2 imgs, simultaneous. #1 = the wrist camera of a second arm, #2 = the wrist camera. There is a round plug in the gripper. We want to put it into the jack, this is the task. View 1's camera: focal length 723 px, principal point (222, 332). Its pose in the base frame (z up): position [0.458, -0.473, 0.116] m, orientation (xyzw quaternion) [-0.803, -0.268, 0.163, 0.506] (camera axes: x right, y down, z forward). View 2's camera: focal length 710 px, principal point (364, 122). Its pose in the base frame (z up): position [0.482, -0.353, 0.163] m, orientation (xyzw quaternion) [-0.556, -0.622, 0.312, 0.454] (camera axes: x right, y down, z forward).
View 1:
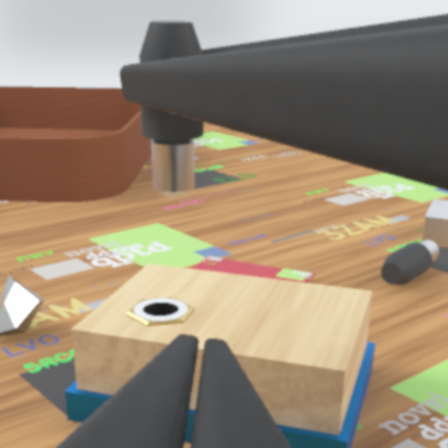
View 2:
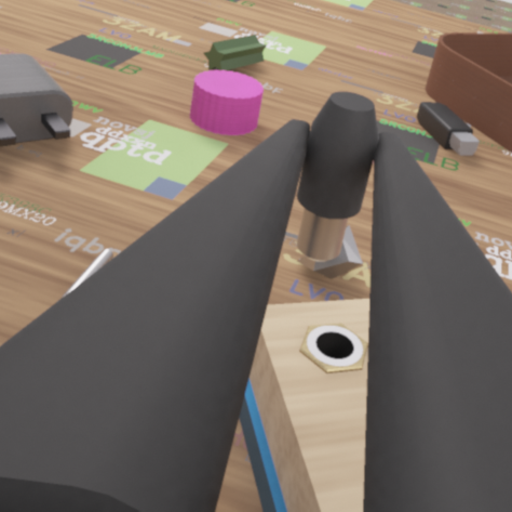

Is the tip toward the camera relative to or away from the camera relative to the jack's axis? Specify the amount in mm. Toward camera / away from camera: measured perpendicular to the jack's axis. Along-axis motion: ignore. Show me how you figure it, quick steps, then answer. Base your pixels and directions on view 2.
View 2: tip at (317, 252), jack at (335, 345)
View 1: tip at (173, 192), jack at (160, 309)
Let g be the gap along the axis, d the offset away from view 2's camera, and s the offset to the right in view 2
s ≈ -9.9 mm
In view 2 it looks 18.6 mm out along the axis: 0.76 g + 0.65 d + 0.02 s = 18.6
In view 1 it looks 4.0 mm across the axis (right is positive): -0.65 d + 0.76 s = 4.0
Solving: g = 39.9 mm, d = -17.7 mm
So: toward, 17.7 mm
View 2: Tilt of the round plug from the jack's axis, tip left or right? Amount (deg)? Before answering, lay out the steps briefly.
Tip at (317, 252)
30 mm back along its center line: (344, 136)
If it were straight, that would be at (344, 136)
The difference has a component of 0.0 px right
At about 4.69 px/mm, that's 0.0 / 4.69 = 0.0 mm
Its upper end leans asin(0.0 / 30) = 0° that way
So: 0 degrees
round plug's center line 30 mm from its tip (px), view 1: (171, 62)
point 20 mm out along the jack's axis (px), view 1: (158, 244)
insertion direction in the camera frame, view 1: [-0.01, 0.90, 0.43]
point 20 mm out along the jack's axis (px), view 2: (350, 286)
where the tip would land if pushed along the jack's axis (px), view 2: (286, 382)
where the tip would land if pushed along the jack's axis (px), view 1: (176, 338)
